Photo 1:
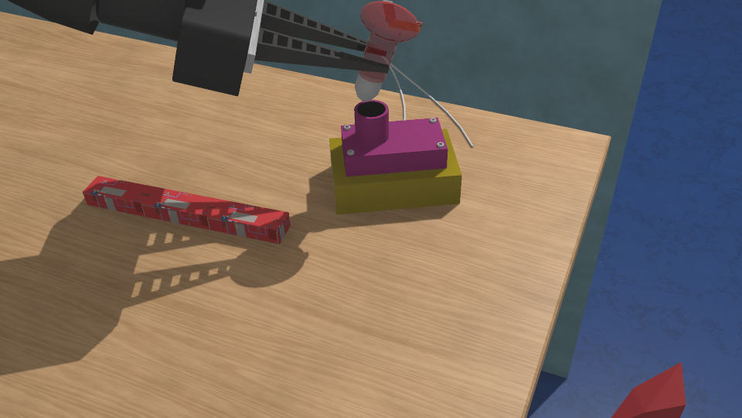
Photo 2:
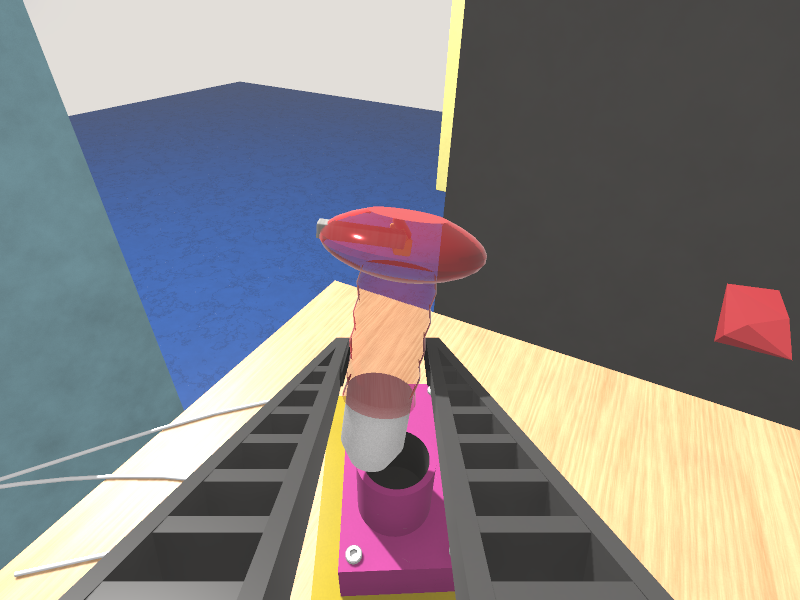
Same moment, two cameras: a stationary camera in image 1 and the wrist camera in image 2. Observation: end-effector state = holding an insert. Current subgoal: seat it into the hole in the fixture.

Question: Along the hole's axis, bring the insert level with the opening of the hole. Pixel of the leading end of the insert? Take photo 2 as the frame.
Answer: (369, 470)
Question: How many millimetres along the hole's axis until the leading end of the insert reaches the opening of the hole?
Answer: 8 mm
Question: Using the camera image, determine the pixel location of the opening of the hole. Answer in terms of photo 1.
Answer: (371, 109)
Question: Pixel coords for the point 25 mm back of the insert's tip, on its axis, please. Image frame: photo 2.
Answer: (379, 396)
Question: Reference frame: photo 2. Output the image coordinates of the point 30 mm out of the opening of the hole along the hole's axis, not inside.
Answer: (398, 404)
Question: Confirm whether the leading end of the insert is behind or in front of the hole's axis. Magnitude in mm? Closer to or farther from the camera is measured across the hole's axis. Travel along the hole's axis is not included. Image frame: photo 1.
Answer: 9 mm behind
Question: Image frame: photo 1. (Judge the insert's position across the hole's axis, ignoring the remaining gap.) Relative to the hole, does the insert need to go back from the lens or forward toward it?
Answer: Forward toward the lens, 9 mm.
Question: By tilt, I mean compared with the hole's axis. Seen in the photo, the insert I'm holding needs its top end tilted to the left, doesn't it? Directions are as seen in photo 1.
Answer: Yes
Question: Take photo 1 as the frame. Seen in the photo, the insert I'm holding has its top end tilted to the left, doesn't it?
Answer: No
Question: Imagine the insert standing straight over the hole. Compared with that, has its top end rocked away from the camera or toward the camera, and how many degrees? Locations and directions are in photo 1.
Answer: Toward the camera, 7 degrees.
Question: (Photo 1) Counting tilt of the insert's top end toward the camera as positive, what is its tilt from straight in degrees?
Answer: 7°
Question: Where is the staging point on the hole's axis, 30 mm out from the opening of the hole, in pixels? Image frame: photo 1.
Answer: (370, 78)
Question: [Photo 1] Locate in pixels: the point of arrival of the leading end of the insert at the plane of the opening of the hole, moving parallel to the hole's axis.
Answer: (364, 103)
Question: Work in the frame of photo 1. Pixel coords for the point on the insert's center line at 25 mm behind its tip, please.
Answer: (372, 73)
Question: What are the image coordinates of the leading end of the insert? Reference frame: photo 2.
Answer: (369, 457)
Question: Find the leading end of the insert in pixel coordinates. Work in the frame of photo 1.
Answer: (364, 96)
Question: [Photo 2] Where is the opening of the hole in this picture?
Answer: (396, 457)
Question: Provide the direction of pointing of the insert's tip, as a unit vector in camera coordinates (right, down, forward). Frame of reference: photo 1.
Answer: [-0.27, 0.66, 0.70]
